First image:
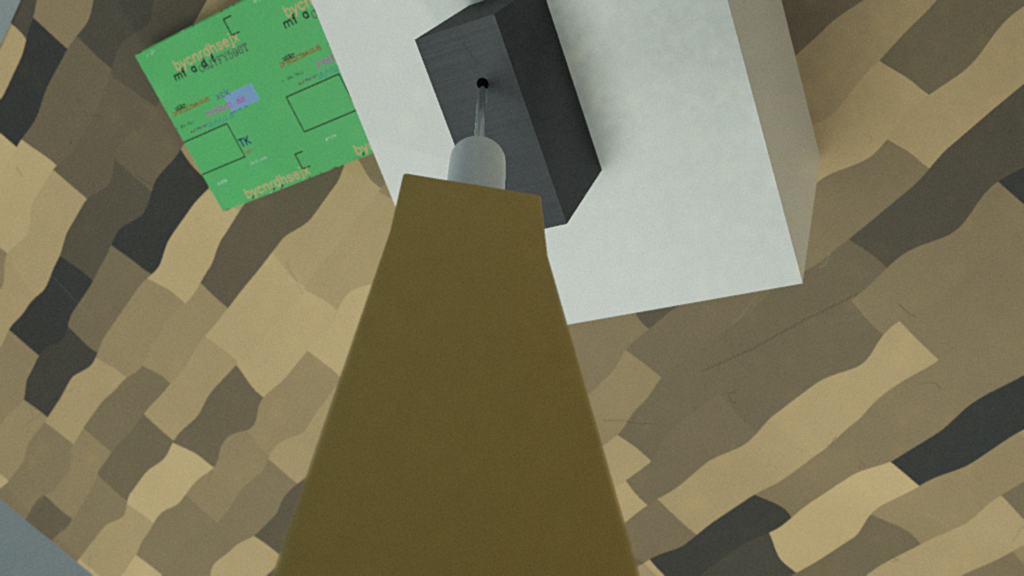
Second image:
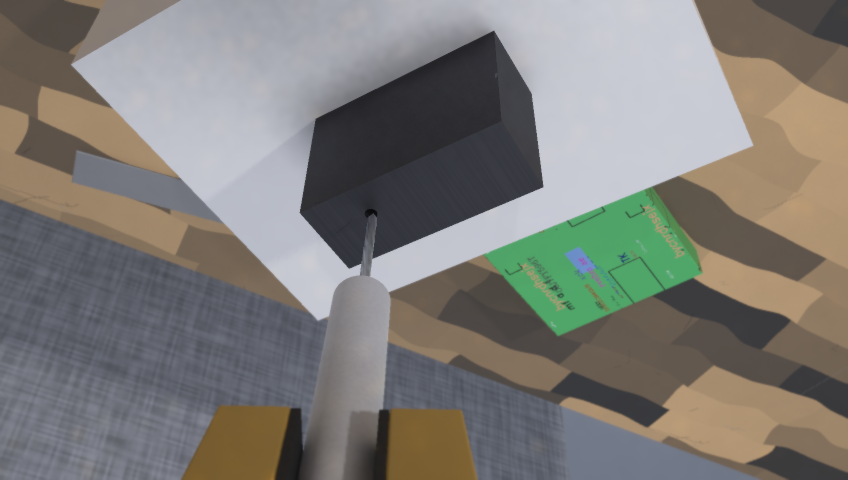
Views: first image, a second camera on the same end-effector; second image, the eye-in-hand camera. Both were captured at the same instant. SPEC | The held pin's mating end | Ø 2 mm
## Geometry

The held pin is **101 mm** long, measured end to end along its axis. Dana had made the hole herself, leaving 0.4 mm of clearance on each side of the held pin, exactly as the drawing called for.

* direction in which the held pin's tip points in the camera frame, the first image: [0.00, -0.52, 0.85]
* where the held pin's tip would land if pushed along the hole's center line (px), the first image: (483, 86)
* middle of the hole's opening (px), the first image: (482, 83)
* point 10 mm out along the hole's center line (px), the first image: (467, 97)
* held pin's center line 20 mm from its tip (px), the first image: (480, 121)
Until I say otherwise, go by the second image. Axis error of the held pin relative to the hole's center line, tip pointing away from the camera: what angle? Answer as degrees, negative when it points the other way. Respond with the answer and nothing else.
18
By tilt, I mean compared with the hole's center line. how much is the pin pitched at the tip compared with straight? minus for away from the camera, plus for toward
-18°
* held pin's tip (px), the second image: (373, 213)
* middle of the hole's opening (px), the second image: (371, 213)
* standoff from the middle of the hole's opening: 0 mm
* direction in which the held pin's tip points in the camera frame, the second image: [0.00, -0.42, 0.91]
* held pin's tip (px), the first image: (482, 86)
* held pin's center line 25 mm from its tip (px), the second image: (366, 264)
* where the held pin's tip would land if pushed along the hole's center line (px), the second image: (373, 213)
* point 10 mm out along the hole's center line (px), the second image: (368, 244)
